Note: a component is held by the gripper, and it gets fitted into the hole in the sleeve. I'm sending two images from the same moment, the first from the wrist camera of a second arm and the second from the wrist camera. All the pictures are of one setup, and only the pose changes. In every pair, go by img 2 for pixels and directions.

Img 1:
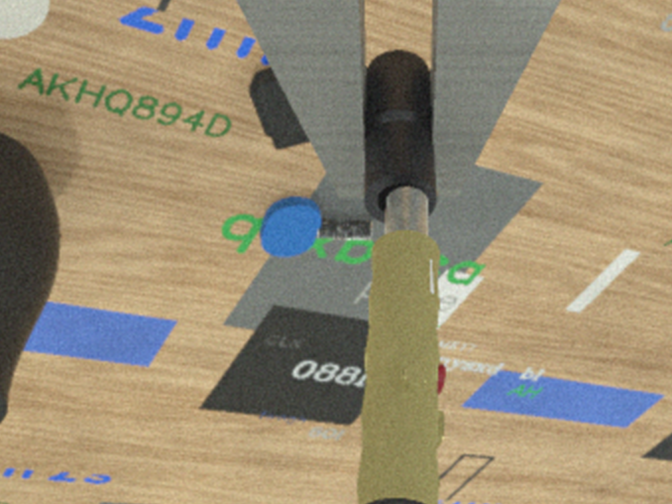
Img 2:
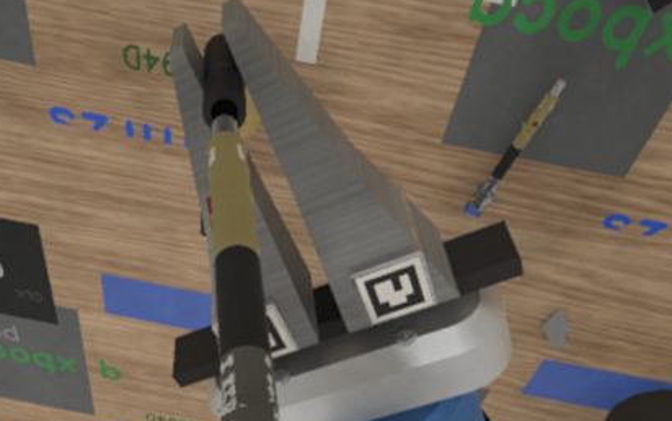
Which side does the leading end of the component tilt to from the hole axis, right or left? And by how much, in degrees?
Left, 3°
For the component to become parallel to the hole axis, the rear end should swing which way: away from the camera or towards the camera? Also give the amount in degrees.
0°
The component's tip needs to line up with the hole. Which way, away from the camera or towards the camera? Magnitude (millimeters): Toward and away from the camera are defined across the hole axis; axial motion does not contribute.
Towards, 1.7 mm

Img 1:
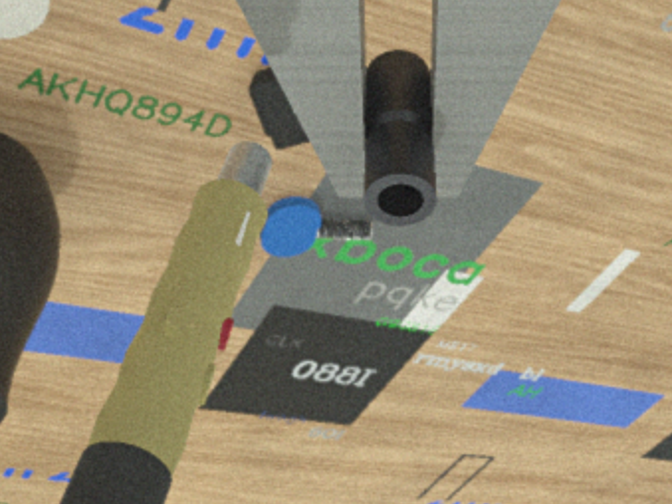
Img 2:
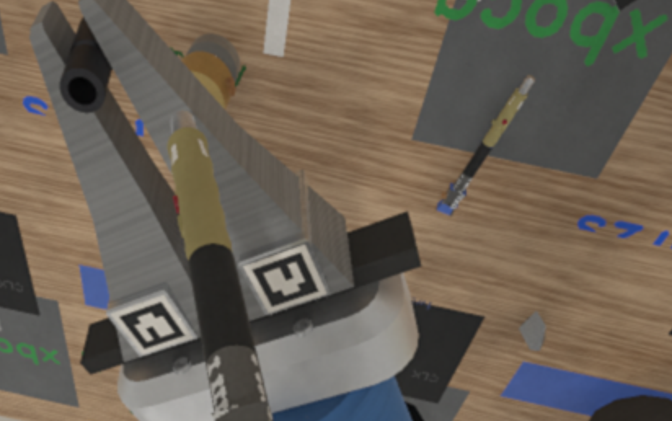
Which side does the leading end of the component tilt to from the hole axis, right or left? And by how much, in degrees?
Left, 10°

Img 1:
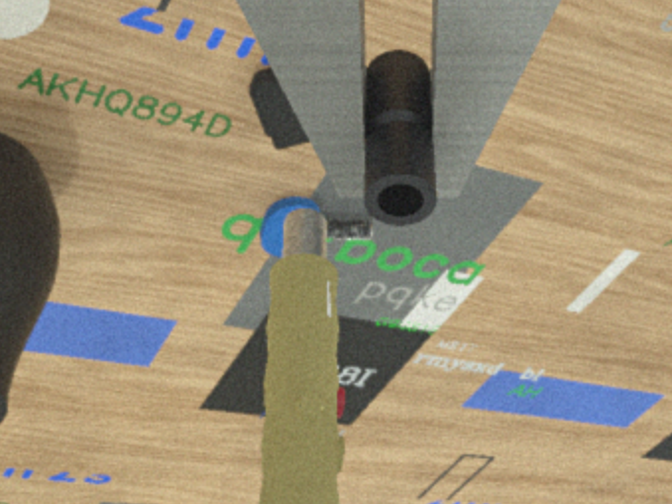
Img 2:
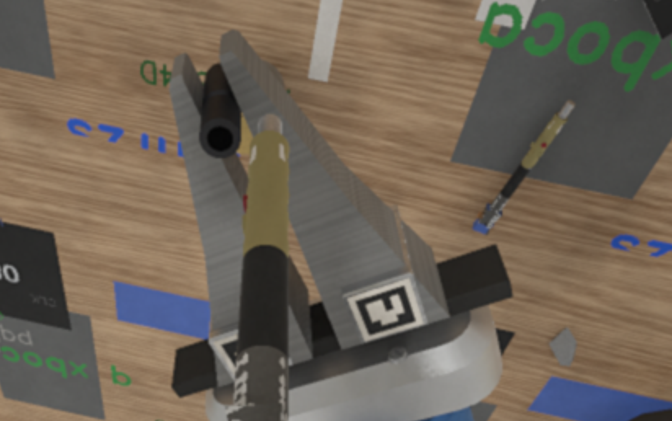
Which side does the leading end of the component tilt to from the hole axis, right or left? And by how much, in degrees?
Right, 2°
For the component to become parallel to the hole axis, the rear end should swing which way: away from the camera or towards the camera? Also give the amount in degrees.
Towards, 1°
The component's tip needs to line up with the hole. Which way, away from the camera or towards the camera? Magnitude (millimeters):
Away, 4.7 mm
